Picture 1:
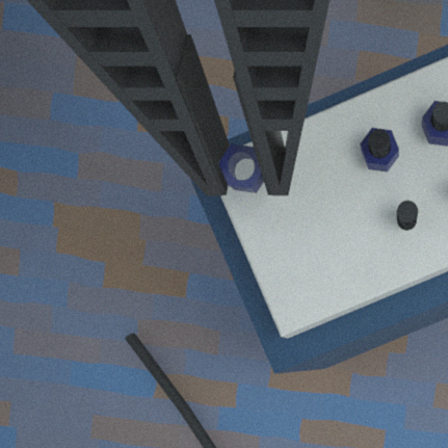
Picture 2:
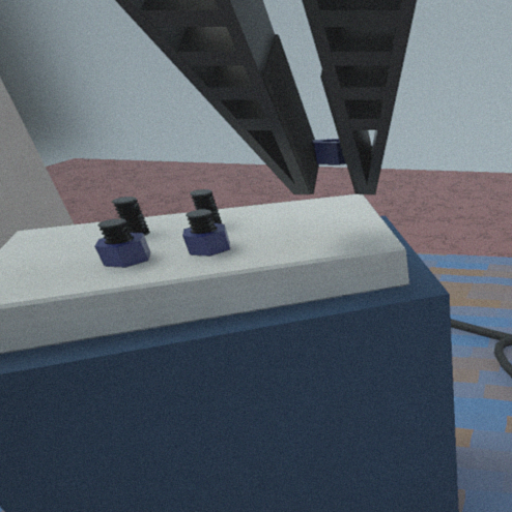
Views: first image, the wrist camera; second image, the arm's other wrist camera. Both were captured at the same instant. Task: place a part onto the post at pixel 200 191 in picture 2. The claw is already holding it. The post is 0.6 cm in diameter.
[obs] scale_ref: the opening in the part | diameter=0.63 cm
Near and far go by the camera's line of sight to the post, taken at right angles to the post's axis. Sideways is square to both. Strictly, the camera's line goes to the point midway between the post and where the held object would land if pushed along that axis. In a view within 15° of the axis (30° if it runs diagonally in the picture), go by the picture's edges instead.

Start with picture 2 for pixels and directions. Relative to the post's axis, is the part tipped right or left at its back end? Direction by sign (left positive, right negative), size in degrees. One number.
-2

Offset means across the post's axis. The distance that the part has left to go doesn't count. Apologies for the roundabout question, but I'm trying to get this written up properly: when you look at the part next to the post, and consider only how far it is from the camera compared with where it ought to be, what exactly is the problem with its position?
It's too close to the camera

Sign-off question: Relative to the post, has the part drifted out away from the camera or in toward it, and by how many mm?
In toward the camera, 21.8 mm

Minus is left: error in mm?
35.1 mm

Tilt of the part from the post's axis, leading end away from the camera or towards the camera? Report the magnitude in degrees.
5 degrees towards

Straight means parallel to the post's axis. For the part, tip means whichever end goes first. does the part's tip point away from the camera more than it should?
no
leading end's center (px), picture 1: x=247, y=172
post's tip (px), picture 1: x=407, y=210
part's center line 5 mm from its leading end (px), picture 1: x=241, y=166
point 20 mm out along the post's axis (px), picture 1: x=409, y=184
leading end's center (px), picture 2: x=335, y=162
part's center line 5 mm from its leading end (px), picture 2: x=332, y=140
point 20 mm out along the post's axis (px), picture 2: x=173, y=109
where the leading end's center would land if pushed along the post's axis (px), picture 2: x=341, y=199
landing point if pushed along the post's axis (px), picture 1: x=257, y=184

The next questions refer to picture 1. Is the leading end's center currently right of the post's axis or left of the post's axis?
left

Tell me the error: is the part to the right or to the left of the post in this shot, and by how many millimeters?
To the left, 35.7 millimeters
